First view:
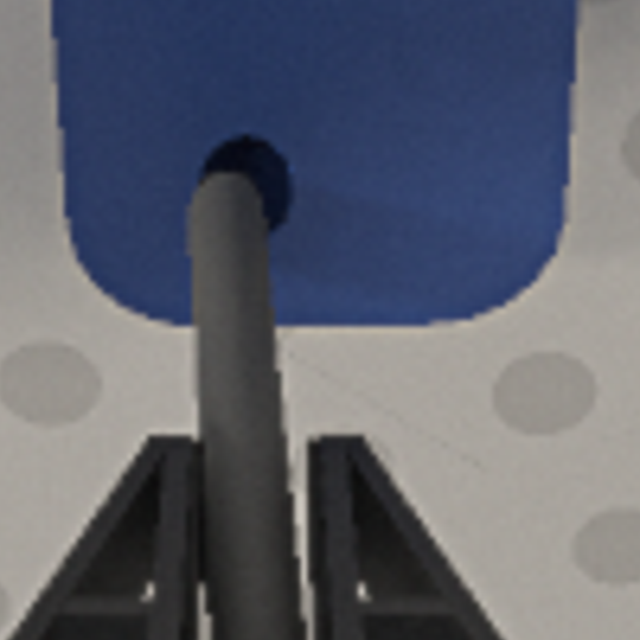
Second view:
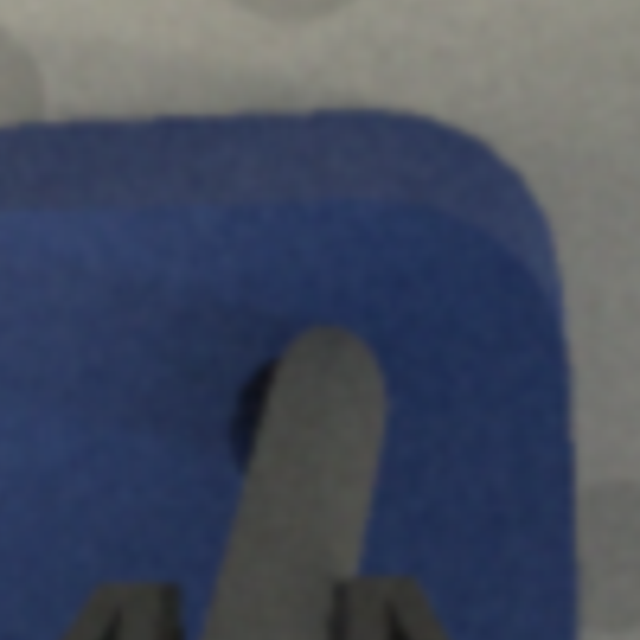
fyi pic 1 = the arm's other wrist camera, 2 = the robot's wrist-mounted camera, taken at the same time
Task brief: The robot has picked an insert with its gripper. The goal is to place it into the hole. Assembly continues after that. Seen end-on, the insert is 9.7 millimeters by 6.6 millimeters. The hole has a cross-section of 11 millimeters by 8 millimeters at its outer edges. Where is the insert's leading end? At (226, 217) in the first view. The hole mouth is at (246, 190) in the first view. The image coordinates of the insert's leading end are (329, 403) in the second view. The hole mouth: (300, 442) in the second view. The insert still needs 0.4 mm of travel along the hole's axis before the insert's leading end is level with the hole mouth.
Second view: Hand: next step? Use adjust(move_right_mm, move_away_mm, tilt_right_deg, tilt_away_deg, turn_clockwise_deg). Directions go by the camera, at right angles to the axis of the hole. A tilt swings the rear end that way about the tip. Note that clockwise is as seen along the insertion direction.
adjust(-1.5, 2.8, 4, 1, -1)
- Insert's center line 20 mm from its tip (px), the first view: (237, 370)
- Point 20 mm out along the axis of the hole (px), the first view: (245, 335)
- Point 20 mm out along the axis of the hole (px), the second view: (288, 587)
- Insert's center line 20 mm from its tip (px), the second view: (298, 535)
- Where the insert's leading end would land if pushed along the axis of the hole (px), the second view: (329, 400)
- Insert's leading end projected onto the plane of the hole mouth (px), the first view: (226, 214)

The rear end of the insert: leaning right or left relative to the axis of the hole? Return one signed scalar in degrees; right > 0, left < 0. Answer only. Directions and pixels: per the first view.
+3.4

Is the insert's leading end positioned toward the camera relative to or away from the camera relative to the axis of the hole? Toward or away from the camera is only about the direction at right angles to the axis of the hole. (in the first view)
Away

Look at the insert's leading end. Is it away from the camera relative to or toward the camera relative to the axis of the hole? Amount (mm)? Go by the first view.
2.6 mm away
